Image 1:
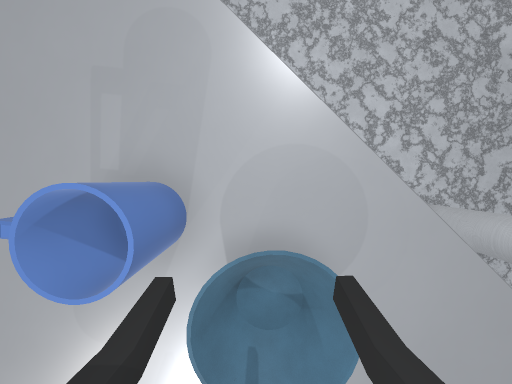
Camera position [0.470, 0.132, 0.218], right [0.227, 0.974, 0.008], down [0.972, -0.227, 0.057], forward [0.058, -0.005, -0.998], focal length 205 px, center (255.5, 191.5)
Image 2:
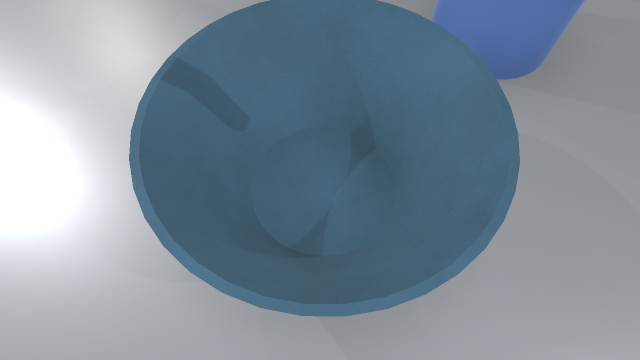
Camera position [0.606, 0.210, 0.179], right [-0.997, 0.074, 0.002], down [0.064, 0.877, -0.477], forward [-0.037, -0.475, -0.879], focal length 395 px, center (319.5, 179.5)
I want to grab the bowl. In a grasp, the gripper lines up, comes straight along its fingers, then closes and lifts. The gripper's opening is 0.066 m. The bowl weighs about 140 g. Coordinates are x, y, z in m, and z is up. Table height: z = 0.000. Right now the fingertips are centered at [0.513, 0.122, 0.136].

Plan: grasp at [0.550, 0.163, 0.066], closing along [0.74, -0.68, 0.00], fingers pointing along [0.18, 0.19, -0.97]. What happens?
The fingers miss it, and close on air.
